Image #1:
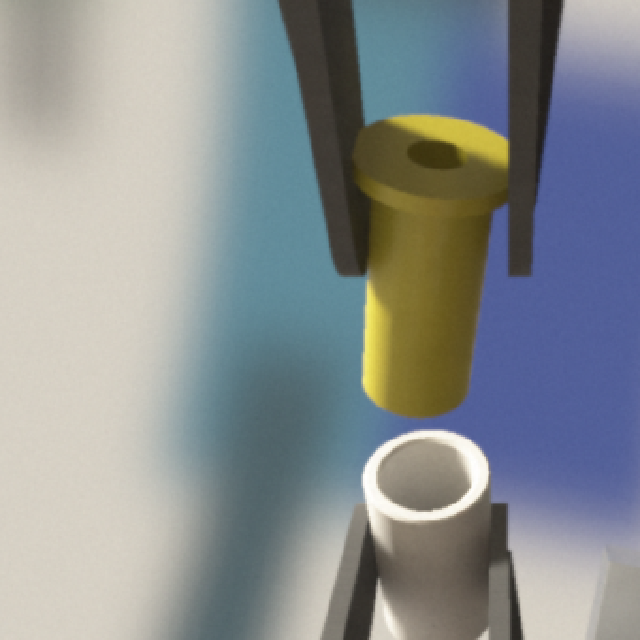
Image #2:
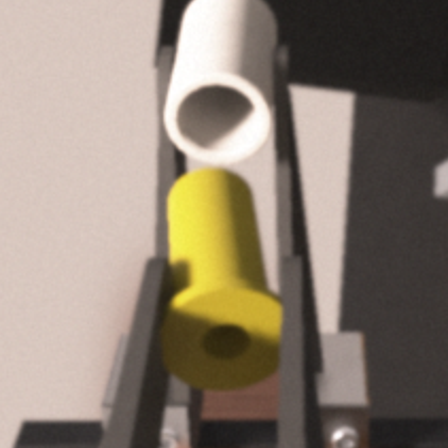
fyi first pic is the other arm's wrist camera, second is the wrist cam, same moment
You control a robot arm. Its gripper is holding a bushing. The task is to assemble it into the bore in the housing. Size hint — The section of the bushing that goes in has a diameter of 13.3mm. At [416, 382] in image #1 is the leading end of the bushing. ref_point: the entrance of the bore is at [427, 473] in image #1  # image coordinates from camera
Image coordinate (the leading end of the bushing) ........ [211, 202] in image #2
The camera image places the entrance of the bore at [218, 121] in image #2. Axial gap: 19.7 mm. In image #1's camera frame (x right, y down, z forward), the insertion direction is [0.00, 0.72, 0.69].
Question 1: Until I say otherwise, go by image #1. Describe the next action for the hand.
Tilt the bushing's rear end 8° to the left, pivoting on its tip. Shift the bushing 3 mm further from the camera. Then guide it straight in.
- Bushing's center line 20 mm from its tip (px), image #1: [428, 248]
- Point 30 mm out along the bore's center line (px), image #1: [412, 304]
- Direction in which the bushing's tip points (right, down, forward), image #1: [-0.13, 0.73, 0.67]
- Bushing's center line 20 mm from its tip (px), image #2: [220, 285]
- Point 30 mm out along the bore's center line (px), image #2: [205, 230]
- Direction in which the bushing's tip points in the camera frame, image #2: [-0.12, -0.55, 0.83]
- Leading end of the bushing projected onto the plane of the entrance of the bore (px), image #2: [219, 133]
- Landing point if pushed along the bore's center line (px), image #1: [426, 486]
